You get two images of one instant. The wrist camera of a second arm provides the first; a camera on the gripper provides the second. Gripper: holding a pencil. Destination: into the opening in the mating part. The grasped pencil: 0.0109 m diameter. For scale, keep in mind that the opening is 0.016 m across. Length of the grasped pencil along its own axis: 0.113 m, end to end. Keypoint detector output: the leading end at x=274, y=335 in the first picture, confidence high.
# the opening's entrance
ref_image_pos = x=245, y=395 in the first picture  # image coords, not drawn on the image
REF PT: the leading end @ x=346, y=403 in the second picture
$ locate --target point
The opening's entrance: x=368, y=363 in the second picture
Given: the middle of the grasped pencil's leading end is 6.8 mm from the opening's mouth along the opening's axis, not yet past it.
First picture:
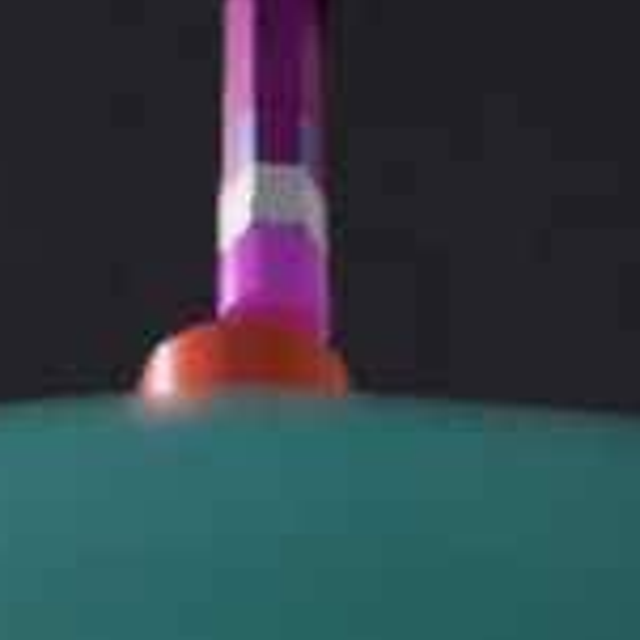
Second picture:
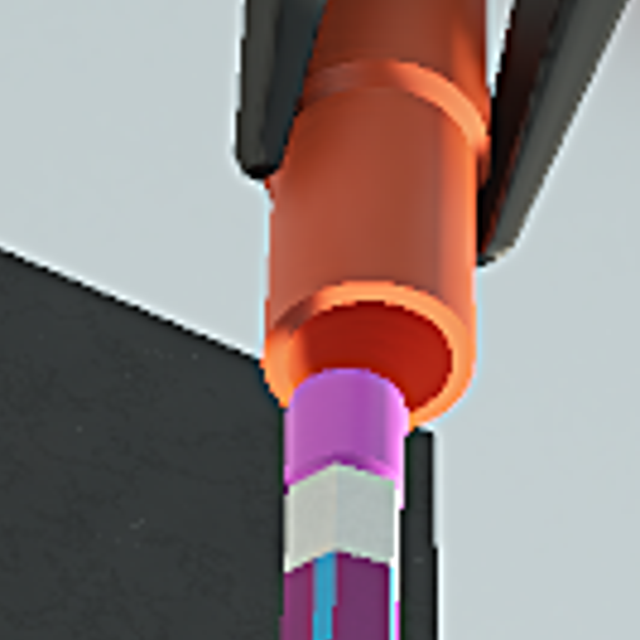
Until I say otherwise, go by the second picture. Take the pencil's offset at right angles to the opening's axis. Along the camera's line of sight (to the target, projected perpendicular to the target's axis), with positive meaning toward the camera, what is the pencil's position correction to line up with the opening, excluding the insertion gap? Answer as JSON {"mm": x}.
{"mm": -2.5}
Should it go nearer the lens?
No
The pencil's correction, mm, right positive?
1.9 mm
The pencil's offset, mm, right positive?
-1.9 mm
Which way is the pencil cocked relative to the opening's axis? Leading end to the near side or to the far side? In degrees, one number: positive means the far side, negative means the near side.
+2
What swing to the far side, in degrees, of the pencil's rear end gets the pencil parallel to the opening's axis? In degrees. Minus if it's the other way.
+2
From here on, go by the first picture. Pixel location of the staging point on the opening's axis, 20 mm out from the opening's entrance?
x=245, y=258
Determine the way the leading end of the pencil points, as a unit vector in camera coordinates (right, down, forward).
[-0.01, 0.82, -0.58]
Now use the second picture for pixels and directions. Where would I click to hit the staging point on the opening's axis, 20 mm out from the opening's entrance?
x=363, y=542
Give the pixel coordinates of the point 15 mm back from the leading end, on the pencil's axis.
x=343, y=538
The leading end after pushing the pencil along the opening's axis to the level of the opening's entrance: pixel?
x=348, y=344
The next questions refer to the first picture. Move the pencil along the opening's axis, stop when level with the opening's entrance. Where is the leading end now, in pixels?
x=275, y=385
